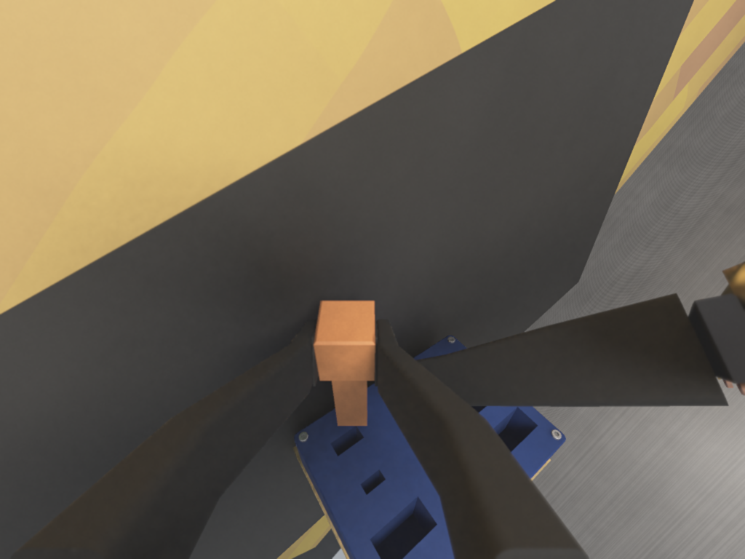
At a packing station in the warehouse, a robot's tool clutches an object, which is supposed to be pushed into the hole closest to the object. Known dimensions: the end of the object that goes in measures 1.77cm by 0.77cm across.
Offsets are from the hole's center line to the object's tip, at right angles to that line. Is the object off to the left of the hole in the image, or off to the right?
It's off to the right.
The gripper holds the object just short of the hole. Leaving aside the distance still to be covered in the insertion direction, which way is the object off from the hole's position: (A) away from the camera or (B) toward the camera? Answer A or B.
A
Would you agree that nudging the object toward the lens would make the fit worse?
No
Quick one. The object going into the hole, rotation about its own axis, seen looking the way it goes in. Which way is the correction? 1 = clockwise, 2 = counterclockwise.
2
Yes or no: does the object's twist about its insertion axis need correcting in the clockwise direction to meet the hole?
No
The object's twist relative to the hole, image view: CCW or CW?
CW
